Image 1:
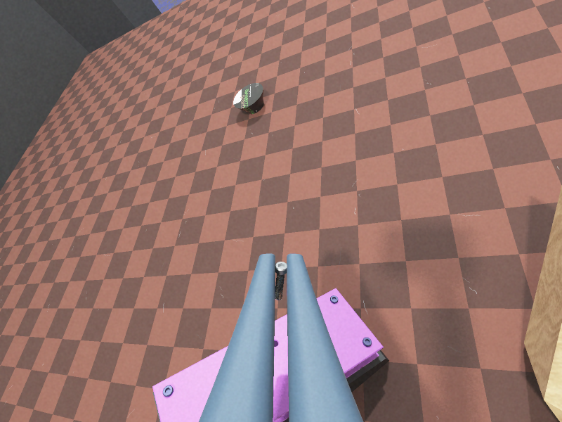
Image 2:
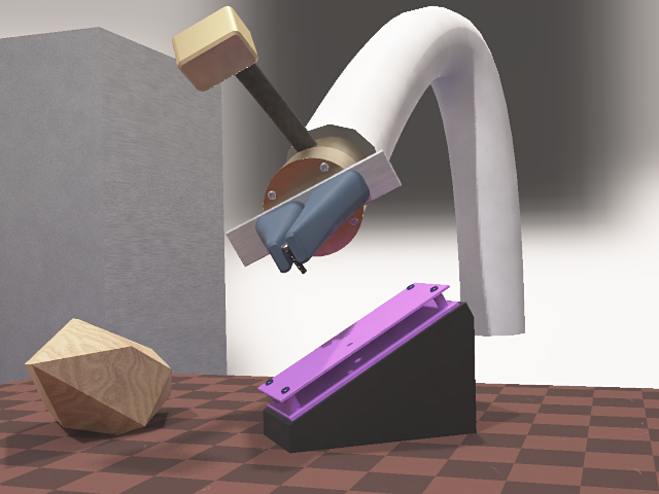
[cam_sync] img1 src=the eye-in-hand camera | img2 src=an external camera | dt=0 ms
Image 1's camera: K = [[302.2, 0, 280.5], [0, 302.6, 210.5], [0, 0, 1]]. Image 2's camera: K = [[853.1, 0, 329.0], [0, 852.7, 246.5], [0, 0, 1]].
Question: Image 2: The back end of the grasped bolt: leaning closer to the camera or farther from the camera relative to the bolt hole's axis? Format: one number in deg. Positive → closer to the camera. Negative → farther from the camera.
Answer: 9
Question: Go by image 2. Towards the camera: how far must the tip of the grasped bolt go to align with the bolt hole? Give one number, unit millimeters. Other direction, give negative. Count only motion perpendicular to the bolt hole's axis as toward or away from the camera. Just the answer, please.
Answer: 0.4
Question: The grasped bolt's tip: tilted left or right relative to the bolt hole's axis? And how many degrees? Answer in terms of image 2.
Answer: 7 degrees right
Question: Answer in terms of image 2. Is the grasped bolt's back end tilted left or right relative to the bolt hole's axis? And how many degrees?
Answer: 7 degrees left
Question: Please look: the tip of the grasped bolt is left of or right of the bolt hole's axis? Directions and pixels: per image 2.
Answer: left
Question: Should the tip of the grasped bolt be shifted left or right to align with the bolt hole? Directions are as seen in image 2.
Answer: right
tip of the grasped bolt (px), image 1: (278, 297)
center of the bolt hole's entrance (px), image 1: (275, 343)
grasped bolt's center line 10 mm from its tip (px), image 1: (280, 278)
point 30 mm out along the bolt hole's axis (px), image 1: (274, 311)
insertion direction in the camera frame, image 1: [0.00, 0.73, 0.68]
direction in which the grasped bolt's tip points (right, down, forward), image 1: [-0.07, 0.84, 0.54]
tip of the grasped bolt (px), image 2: (304, 272)
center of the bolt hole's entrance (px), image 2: (349, 344)
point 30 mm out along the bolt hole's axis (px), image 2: (318, 289)
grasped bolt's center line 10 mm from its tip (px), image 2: (292, 255)
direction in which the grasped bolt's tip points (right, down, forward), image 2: [0.55, 0.77, 0.33]
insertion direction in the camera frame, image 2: [0.48, 0.86, 0.17]
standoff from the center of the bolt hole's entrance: 40.4 mm
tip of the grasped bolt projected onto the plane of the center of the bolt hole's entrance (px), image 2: (346, 346)
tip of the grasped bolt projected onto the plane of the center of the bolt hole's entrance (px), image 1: (278, 343)
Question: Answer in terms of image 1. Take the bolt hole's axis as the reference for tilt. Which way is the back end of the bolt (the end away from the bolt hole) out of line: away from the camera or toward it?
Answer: Away from the camera
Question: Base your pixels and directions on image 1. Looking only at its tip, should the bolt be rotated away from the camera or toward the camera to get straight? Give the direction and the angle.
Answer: Away from the camera, 10°
